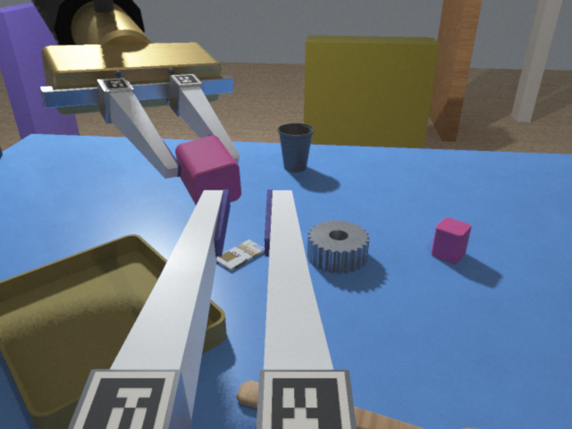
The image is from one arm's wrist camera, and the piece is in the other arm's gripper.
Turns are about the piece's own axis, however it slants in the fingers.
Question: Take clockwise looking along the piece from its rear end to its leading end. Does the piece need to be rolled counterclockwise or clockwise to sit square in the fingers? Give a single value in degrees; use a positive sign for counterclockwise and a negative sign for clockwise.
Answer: +11

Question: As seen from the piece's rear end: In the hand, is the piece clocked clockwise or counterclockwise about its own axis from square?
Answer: Clockwise
